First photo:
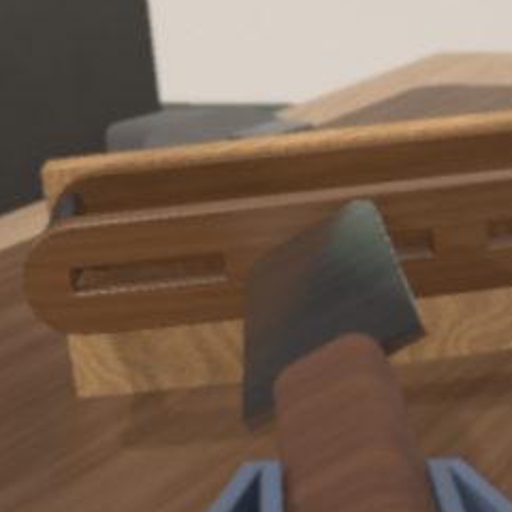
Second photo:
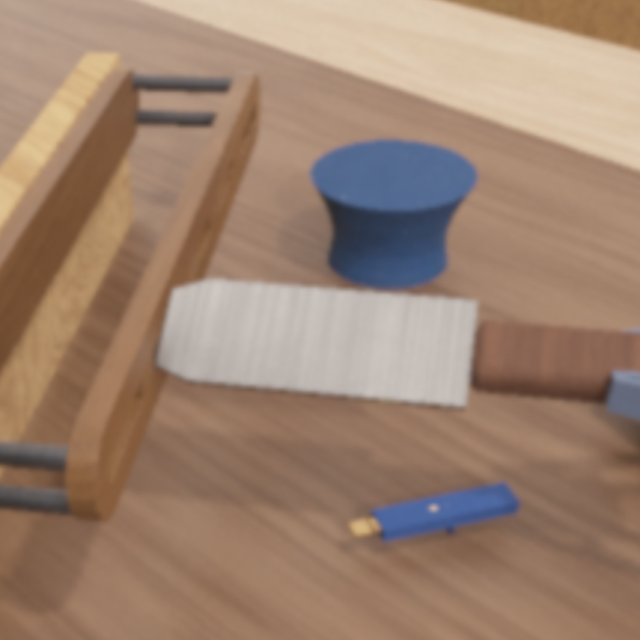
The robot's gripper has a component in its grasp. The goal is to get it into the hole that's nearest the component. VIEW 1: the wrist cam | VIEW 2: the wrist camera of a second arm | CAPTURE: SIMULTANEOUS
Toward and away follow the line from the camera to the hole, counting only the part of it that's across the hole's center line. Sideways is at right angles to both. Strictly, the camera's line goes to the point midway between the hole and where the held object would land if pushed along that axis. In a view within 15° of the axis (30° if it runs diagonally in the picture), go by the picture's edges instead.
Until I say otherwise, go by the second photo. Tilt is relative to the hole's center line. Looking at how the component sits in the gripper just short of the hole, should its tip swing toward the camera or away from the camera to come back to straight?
Its tip should swing 2° toward the camera.

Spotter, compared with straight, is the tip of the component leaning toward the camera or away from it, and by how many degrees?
Away from the camera, 2°

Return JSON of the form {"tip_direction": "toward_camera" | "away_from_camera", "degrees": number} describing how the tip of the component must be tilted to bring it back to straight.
{"tip_direction": "toward_camera", "degrees": 2}

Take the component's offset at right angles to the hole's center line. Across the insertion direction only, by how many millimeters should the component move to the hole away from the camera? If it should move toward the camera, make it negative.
+10.6 mm

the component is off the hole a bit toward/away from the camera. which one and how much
toward, 10.6 mm
